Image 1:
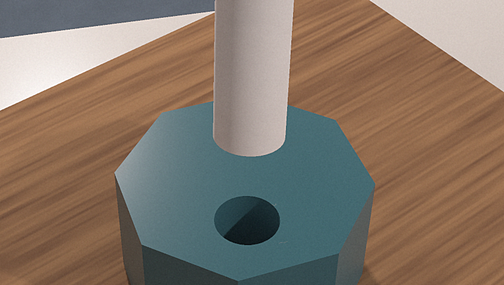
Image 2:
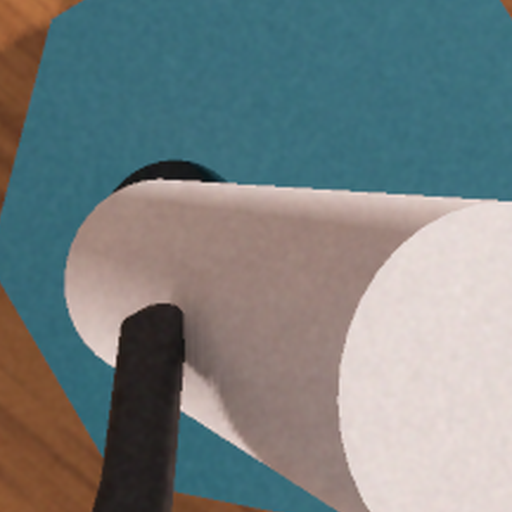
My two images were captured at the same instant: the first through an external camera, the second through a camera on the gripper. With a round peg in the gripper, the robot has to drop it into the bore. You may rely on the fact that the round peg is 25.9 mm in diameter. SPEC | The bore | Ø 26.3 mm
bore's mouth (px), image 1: [247, 219]
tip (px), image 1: [249, 135]
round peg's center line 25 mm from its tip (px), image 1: [251, 75]
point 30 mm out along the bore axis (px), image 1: [248, 166]
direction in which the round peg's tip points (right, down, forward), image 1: [-0.03, 0.82, 0.57]
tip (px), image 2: [158, 276]
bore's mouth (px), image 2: [173, 238]
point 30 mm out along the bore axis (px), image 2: [188, 253]
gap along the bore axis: 52 mm
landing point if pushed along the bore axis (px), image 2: [137, 246]
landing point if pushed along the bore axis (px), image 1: [246, 231]
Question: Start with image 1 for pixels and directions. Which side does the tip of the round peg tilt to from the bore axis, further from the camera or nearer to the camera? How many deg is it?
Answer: 9° nearer
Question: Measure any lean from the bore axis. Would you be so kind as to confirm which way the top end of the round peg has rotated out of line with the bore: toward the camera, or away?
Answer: Away
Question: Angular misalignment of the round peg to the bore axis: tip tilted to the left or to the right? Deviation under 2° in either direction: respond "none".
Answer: none
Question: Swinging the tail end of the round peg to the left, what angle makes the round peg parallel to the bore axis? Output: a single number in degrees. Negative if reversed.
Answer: +1
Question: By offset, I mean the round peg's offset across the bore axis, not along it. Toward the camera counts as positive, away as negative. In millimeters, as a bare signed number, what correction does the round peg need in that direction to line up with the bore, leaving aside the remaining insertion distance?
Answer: -6
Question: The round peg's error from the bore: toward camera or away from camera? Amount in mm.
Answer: Toward camera, 6 mm.
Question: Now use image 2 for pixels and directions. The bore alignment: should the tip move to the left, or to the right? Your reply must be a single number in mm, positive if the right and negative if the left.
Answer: +6
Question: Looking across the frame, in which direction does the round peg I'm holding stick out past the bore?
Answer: To the left.
